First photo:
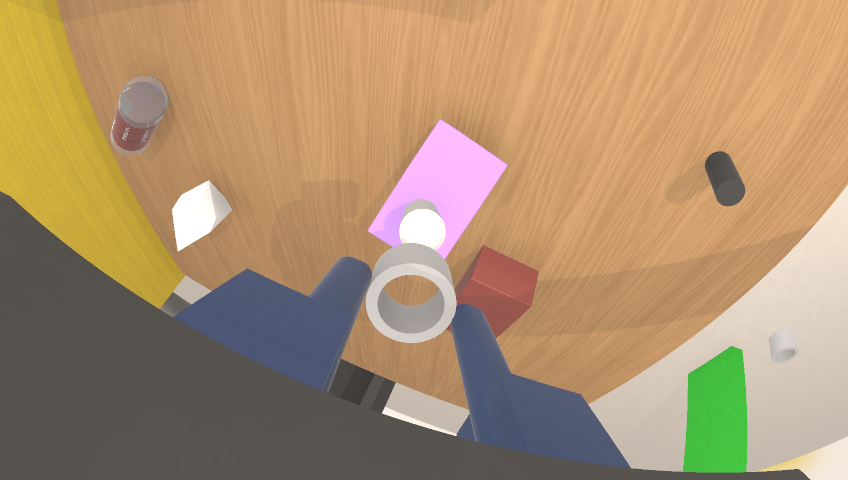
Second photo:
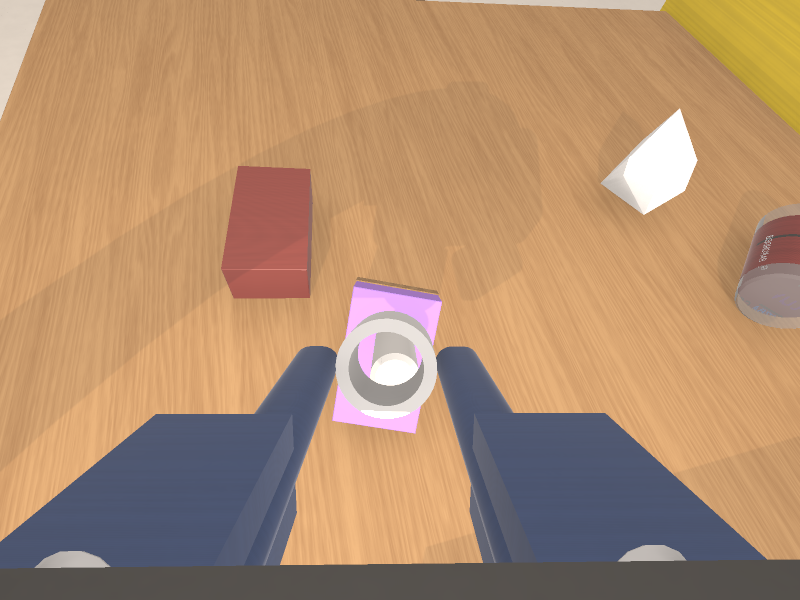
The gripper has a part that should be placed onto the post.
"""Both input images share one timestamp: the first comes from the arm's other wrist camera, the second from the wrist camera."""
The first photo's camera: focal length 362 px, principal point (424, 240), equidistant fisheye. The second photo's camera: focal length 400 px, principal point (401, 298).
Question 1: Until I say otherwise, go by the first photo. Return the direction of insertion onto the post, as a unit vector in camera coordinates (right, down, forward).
[-0.02, -0.19, 0.98]

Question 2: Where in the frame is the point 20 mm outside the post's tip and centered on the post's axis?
(423, 242)

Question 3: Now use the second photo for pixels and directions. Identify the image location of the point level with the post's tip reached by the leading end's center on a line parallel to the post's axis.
(390, 339)

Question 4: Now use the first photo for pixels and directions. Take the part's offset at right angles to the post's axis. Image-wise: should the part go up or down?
Up

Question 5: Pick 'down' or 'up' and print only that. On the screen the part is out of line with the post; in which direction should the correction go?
up

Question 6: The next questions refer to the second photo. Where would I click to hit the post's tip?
(394, 378)

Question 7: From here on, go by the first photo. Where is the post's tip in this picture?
(422, 232)

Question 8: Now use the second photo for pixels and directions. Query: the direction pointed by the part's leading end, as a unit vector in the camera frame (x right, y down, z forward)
[0.03, -0.08, 1.00]

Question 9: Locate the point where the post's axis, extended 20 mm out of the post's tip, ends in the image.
(395, 401)

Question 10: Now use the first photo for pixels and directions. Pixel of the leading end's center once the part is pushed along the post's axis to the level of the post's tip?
(411, 268)

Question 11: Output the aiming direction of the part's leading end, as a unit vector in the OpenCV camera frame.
[-0.02, -0.31, 0.95]

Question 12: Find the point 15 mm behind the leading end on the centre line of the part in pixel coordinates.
(411, 298)

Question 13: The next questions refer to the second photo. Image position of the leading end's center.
(389, 354)

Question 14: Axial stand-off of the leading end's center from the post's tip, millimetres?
17 mm

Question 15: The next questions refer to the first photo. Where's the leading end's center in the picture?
(411, 280)

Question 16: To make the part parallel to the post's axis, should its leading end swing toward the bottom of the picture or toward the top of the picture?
down

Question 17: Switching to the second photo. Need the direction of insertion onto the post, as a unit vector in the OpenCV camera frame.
[-0.02, -0.19, 0.98]

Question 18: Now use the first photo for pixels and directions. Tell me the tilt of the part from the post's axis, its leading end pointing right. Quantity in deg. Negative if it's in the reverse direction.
0
